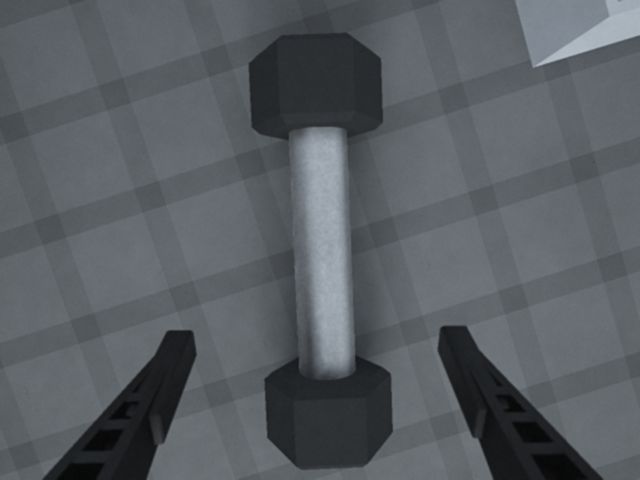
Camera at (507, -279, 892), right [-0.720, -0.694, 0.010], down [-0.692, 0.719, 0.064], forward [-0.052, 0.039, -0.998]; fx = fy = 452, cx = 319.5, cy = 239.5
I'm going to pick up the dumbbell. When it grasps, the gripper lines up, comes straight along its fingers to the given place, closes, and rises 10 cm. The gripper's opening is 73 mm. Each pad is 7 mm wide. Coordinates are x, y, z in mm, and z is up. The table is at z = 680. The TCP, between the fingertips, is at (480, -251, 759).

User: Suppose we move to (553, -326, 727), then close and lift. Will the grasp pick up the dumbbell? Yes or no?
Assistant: No

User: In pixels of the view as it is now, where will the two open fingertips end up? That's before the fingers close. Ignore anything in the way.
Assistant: (212, 28) and (417, 26)
